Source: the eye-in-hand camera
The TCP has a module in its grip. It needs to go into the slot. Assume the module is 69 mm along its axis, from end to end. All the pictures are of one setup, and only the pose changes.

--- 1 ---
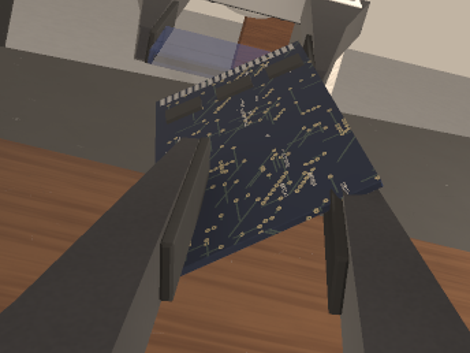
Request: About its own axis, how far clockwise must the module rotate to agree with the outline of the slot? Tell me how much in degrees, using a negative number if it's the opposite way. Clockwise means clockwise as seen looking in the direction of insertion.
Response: 35.7

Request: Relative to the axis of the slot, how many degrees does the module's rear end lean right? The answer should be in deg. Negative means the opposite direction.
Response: 11.7

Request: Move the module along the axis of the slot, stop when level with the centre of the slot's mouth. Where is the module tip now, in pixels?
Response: [229, 68]

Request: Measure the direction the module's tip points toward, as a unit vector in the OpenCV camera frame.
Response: [-0.20, -0.39, 0.90]

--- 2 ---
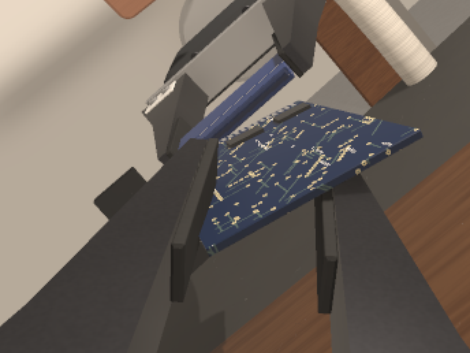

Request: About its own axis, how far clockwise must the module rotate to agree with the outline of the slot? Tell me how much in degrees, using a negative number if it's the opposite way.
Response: -19.3

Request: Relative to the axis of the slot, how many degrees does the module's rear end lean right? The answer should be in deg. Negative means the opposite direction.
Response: 12.3

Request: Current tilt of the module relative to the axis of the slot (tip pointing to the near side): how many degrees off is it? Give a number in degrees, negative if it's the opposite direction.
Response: -11.5

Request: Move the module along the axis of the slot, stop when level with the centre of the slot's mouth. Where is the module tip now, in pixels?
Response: [234, 121]

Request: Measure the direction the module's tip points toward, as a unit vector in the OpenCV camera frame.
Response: [-0.31, -0.03, 0.95]

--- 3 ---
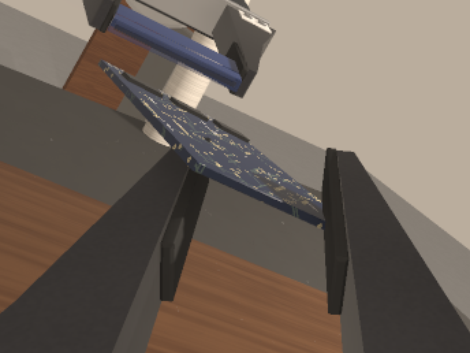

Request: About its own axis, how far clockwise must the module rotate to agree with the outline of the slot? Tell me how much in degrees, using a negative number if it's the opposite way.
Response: -6.1

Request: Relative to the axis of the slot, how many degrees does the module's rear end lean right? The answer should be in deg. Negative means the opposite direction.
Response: 17.9

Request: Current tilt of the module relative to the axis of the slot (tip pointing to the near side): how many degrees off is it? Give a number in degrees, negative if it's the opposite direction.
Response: -2.3

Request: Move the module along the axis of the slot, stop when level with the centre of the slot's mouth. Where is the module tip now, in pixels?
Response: [168, 64]

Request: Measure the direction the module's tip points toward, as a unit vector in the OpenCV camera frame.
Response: [-0.49, -0.24, 0.84]

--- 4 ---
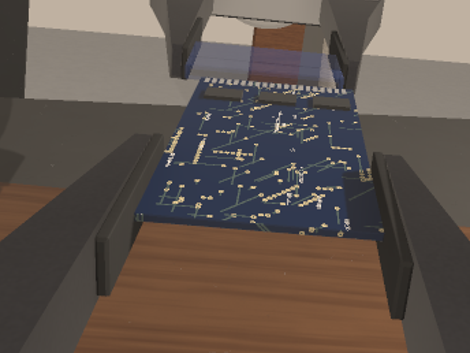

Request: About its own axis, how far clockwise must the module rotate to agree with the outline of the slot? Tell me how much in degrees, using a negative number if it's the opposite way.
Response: 1.5

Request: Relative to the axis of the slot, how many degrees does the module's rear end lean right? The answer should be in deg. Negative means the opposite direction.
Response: -2.9

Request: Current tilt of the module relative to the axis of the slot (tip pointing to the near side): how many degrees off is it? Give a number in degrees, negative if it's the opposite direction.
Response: -0.3

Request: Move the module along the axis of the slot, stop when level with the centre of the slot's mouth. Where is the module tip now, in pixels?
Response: [276, 80]

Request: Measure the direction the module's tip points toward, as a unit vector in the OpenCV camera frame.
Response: [0.01, -0.32, 0.95]

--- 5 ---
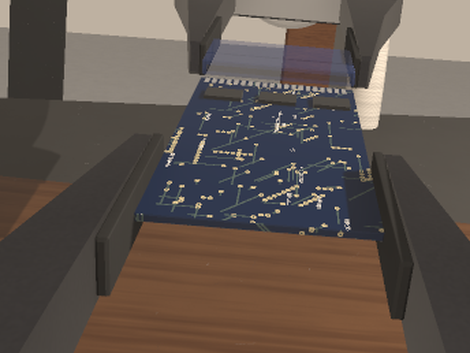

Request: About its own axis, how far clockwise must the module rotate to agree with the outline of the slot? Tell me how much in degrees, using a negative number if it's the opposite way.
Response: 0.0

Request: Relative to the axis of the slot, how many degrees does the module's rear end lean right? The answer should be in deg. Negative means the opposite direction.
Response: 0.0

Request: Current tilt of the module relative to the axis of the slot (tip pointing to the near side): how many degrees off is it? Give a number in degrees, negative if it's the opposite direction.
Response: 0.0

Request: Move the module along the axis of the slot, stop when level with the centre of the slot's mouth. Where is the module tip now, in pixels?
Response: [278, 73]

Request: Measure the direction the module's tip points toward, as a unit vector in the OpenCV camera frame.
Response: [0.01, -0.32, 0.95]

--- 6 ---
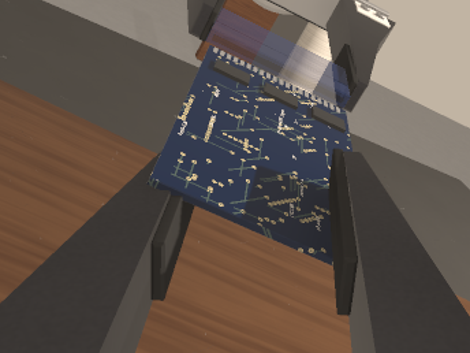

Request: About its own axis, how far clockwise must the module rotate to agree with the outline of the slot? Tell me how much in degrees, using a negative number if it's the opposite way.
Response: 0.0

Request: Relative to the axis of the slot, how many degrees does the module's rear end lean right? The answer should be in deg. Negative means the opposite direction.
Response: 0.1

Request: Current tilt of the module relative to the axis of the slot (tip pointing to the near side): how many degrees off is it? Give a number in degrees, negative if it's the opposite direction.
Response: -0.2

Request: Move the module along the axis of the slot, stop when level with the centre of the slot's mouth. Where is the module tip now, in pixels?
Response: [279, 69]

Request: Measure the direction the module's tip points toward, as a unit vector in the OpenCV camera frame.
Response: [0.01, -0.36, 0.93]

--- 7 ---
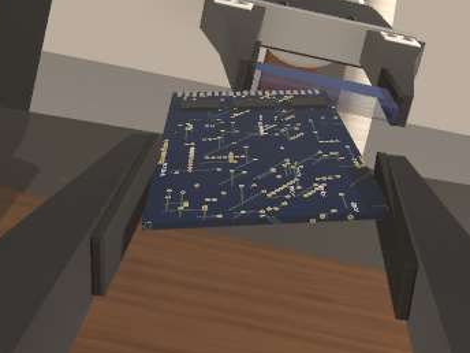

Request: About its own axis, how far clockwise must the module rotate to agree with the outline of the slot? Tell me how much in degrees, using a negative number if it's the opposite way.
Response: 11.5

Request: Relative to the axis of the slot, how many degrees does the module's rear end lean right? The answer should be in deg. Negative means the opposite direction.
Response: 6.9

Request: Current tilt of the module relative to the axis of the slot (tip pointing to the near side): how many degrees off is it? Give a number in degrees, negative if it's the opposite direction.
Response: 1.8

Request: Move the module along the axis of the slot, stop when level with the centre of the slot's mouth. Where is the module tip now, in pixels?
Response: [252, 83]

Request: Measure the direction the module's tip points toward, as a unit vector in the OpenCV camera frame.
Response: [-0.12, -0.27, 0.95]

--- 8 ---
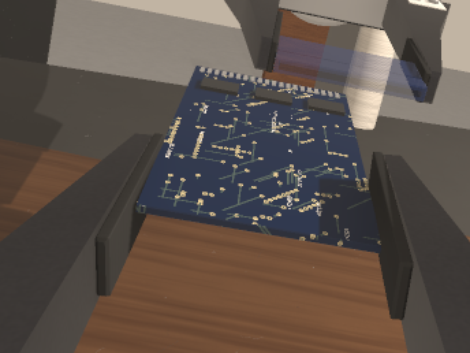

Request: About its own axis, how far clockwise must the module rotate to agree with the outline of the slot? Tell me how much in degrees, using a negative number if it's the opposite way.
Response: -0.3

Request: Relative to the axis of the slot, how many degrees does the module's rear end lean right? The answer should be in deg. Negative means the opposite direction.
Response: 1.7

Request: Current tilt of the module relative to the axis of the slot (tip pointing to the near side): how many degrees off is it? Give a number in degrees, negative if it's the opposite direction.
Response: 0.2

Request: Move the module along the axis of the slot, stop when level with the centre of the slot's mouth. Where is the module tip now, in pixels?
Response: [272, 72]

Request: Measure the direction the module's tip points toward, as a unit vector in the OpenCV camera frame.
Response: [-0.01, -0.34, 0.94]
